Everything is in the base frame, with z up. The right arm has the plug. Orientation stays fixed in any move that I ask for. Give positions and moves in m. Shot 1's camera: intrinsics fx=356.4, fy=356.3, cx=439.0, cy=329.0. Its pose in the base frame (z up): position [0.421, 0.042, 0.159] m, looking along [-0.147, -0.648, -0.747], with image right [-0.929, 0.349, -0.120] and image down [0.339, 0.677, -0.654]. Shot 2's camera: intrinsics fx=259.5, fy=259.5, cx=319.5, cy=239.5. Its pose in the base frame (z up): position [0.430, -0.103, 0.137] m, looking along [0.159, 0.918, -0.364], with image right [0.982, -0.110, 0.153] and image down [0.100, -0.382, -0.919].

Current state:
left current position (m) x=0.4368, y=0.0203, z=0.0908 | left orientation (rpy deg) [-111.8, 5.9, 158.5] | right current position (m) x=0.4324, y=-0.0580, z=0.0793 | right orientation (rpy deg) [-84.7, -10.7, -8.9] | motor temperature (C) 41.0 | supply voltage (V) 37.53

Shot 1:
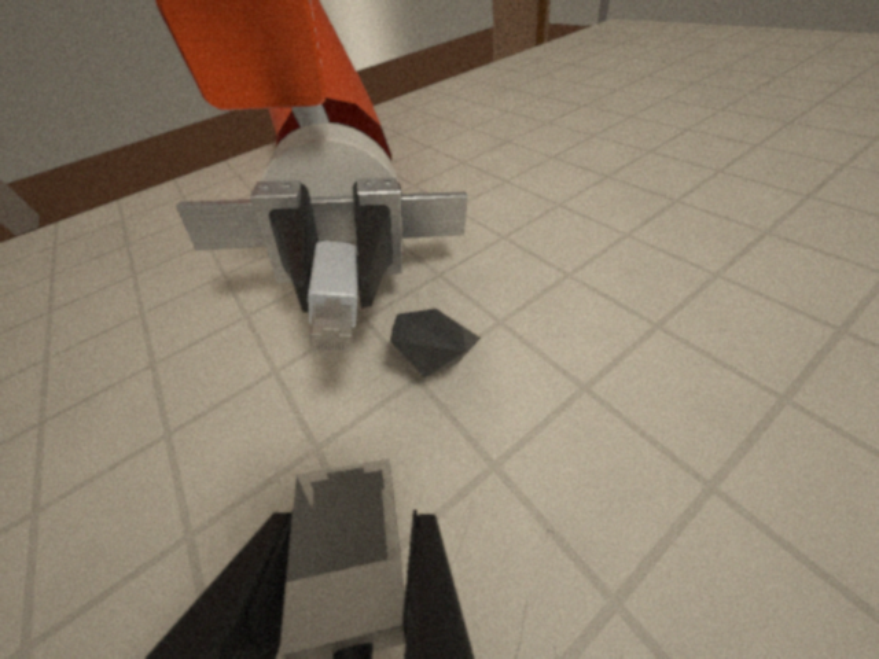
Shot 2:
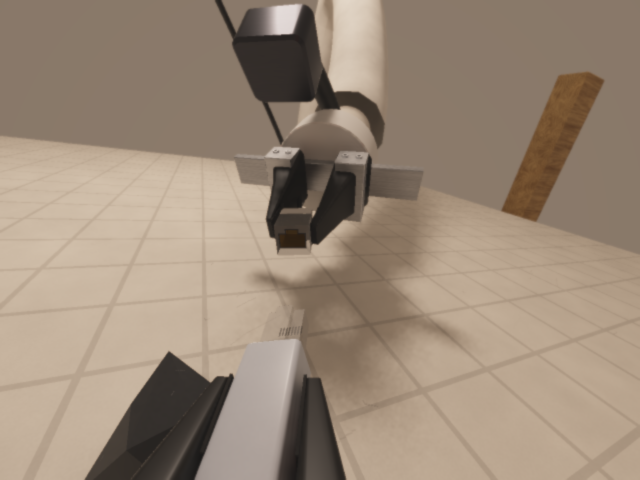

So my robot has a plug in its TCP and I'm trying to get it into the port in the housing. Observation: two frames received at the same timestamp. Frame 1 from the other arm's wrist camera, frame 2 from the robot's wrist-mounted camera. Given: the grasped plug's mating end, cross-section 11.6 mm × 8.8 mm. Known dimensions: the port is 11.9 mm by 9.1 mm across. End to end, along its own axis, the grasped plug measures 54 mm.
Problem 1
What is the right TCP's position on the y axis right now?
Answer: -0.0580
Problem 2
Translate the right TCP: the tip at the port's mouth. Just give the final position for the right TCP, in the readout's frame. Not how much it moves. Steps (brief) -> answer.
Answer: Now at x=0.4324, y=-0.0580, z=0.0793
Move by x=0.0006, y=0.0459, z=0.0079
x: 0.4324 + 0.0006 = 0.4330
y: -0.0580 + 0.0459 = -0.0121
z: 0.0793 + 0.0079 = 0.0872
So: x=0.4330, y=-0.0121, z=0.0872
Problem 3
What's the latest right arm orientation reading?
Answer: [-84.7, -10.7, -8.9]
